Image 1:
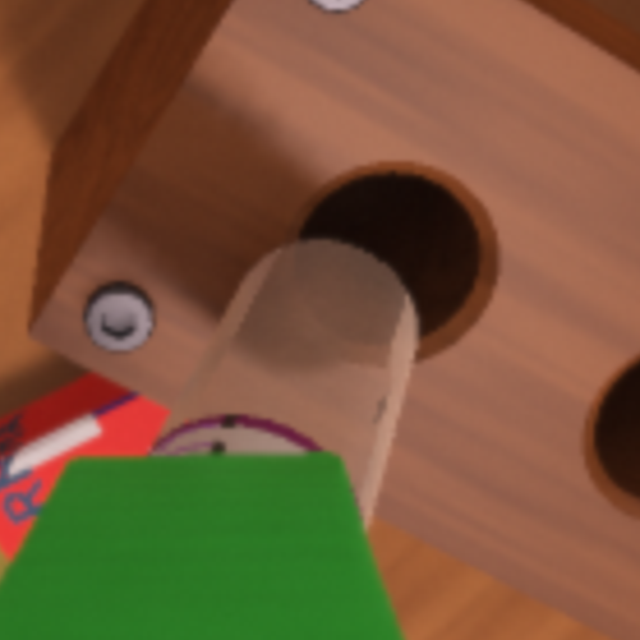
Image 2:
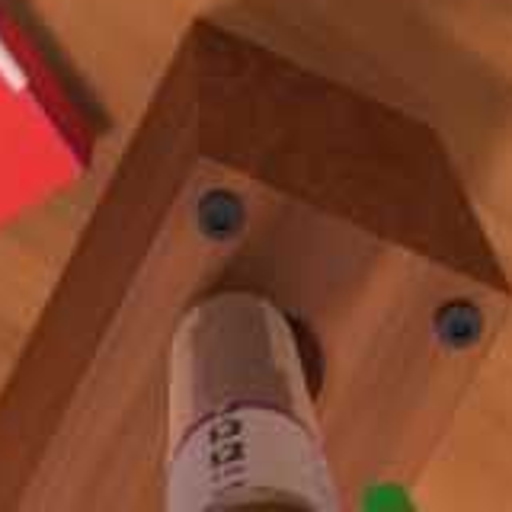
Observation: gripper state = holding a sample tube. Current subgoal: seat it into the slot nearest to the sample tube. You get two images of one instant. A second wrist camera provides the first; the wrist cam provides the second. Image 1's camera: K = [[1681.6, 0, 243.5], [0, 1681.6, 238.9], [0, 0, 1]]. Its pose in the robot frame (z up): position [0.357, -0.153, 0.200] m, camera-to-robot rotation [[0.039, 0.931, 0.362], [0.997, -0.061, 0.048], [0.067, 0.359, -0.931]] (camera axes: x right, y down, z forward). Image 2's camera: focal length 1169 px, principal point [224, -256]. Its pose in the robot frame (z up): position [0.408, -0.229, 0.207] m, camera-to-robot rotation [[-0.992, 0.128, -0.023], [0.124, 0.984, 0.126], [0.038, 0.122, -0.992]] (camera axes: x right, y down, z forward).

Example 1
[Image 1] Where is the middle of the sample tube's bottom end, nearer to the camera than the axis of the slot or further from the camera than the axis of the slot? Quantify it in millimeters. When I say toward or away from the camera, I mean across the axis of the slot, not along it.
2 mm further

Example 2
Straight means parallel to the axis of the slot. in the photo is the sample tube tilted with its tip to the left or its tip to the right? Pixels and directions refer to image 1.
right

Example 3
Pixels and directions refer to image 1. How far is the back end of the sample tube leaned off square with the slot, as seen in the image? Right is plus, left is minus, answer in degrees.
-14.1°

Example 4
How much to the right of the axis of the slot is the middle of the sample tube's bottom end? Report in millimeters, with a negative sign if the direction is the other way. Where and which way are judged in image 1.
-6

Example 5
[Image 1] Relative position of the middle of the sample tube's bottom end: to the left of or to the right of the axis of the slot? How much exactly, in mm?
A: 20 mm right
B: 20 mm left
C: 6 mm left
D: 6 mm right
C

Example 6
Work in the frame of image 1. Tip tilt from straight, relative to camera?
6.1° away from the camera.
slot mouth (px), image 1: [389, 266]
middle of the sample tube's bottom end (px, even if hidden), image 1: [325, 323]
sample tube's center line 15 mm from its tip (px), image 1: [293, 402]
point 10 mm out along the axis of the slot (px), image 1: [409, 316]
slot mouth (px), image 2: [264, 377]
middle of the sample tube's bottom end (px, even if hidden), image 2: [233, 355]
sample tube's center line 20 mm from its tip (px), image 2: [241, 427]
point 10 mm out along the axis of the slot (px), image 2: [270, 435]
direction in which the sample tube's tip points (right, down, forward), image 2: [-0.04, 0.15, 0.99]
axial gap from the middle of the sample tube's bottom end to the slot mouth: 3 mm
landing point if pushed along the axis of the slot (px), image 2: [232, 338]
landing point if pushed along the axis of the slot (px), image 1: [321, 307]

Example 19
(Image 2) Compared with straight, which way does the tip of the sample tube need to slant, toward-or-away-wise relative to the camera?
Toward the camera

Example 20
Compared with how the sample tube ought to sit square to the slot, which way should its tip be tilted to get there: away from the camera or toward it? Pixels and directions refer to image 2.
Toward it

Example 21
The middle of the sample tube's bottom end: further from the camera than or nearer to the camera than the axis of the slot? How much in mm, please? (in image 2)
6 mm nearer

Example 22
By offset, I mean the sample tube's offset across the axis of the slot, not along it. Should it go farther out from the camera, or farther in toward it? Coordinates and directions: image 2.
Farther out from the camera, 6 mm.
